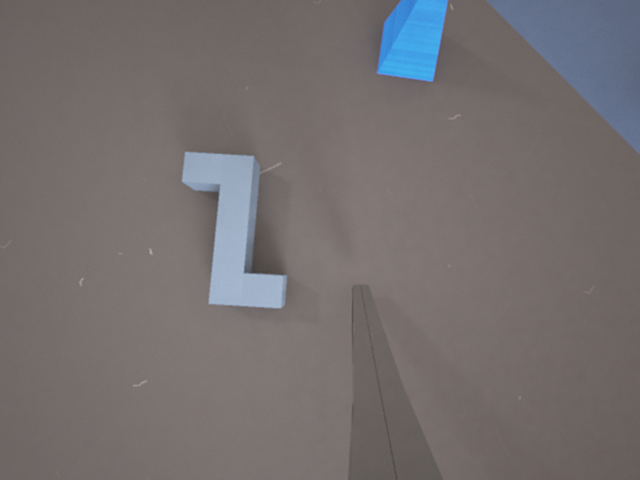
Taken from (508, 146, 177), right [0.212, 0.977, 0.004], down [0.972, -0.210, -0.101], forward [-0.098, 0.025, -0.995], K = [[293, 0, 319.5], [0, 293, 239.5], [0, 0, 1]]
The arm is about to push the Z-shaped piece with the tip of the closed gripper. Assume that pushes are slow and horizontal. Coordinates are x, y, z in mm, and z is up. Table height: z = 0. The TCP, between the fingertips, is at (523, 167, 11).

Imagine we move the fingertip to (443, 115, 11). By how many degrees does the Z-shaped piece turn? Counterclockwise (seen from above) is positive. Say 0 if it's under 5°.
12
